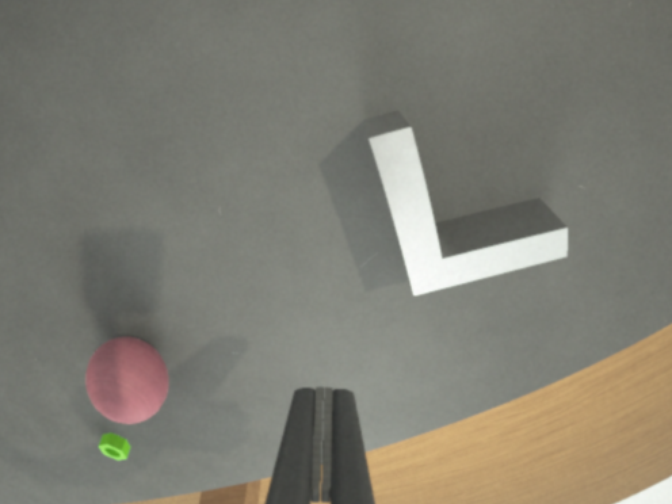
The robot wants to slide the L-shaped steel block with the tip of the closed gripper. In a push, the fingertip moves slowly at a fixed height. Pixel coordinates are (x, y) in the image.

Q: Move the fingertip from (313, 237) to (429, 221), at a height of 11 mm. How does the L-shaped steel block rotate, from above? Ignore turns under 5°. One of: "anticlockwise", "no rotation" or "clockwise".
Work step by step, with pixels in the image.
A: In the image, it goes mostly right.
The center of mass is at (450, 220). Projected to the push's height, it's at (448, 216).
The push's line passes through the center of mass.
Pushing right, through the center of mass, slides it with almost no turn.
Answer: no rotation
